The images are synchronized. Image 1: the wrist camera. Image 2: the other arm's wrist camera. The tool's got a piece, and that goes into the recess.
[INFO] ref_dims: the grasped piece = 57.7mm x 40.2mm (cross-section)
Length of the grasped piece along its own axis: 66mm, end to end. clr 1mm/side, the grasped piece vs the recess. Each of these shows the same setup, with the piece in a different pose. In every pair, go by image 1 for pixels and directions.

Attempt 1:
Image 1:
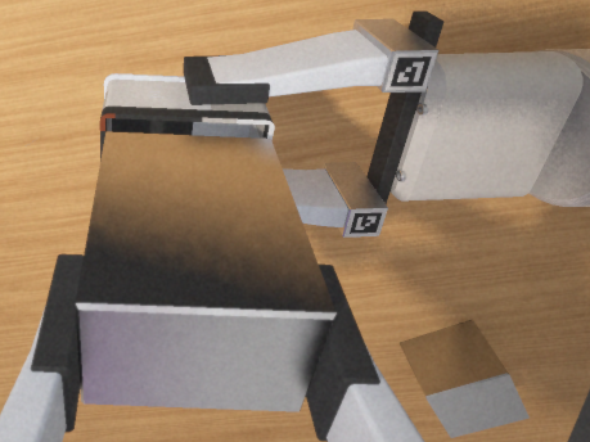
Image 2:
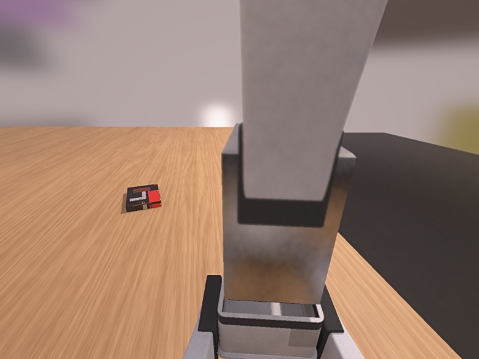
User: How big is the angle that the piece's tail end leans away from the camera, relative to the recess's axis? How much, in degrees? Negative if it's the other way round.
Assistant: 0

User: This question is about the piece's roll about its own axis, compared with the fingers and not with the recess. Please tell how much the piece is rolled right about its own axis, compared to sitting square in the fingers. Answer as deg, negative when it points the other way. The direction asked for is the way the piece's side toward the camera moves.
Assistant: 0

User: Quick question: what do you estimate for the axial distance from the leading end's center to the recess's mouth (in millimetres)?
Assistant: 6 mm

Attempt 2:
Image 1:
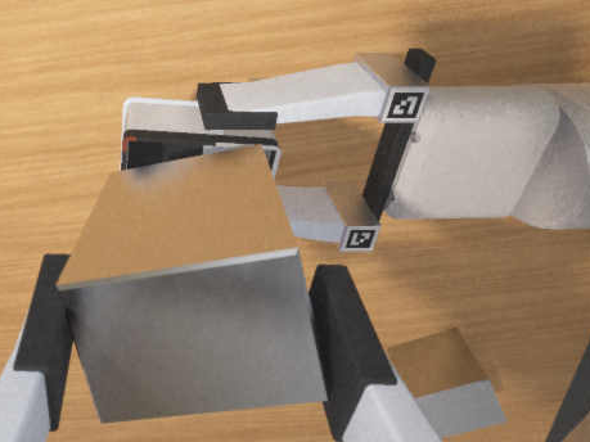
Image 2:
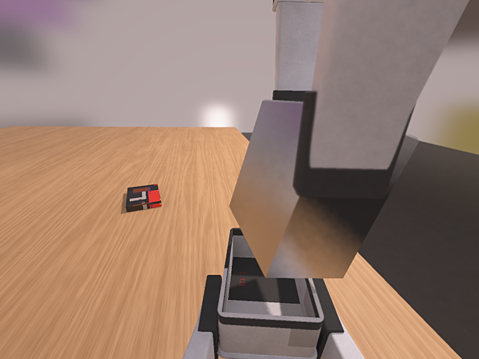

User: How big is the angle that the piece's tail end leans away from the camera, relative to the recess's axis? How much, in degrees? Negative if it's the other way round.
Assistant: -17

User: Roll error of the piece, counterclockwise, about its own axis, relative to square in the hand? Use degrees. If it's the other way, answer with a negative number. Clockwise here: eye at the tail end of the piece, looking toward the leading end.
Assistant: 17

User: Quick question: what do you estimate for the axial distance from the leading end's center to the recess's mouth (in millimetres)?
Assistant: 16 mm

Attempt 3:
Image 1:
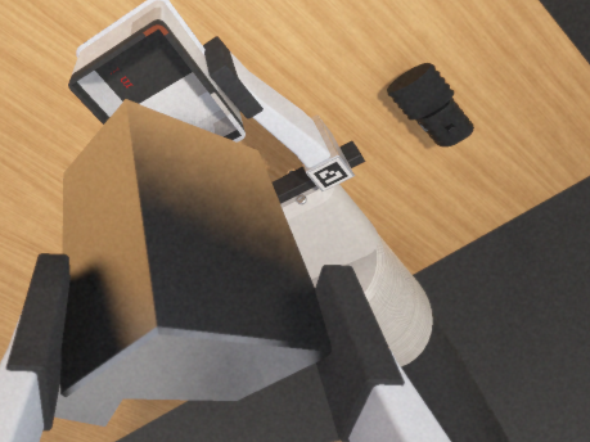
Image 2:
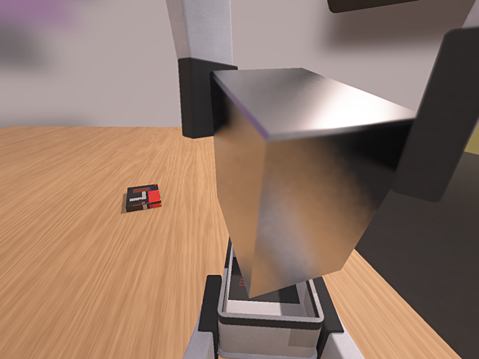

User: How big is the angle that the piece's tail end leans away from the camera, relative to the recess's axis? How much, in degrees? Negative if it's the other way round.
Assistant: 11

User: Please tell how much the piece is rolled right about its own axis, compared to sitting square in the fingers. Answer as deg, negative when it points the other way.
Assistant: 33

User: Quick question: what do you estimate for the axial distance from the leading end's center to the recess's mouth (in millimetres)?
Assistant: 26 mm

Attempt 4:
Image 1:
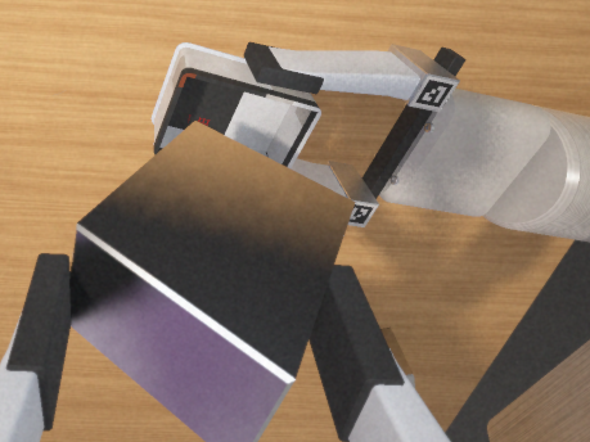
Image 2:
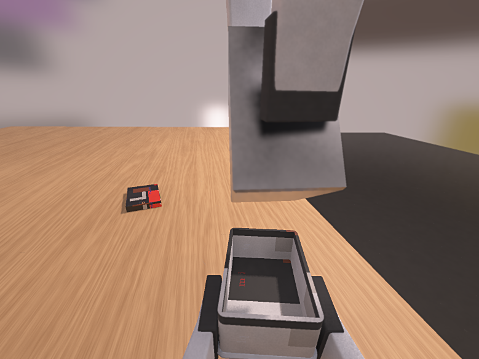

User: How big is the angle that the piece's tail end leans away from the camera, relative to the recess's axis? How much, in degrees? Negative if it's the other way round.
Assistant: -15

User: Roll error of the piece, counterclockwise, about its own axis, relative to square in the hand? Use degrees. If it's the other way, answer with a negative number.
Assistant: -9

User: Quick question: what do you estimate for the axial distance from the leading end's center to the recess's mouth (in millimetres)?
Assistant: 41 mm

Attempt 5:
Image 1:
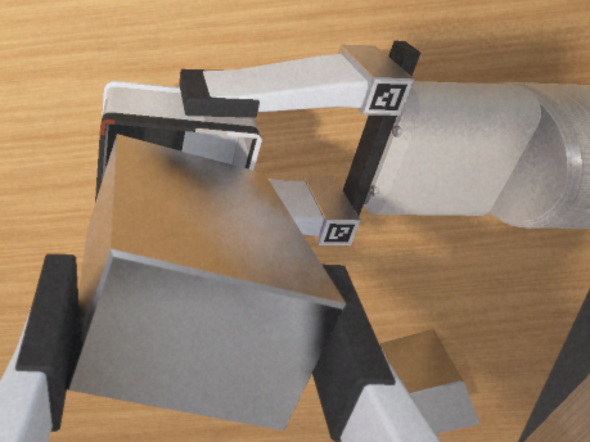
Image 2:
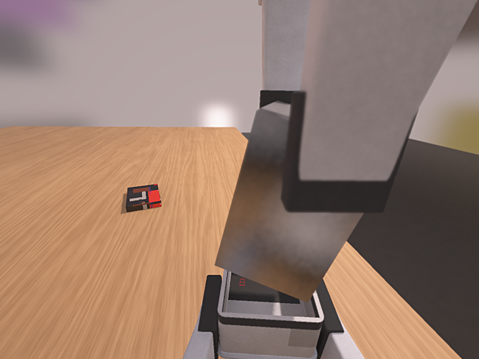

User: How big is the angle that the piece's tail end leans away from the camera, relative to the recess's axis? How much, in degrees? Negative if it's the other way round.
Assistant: -13

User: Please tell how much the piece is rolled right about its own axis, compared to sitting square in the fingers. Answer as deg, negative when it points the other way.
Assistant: 15

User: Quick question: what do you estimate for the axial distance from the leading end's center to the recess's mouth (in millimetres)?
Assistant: 15 mm
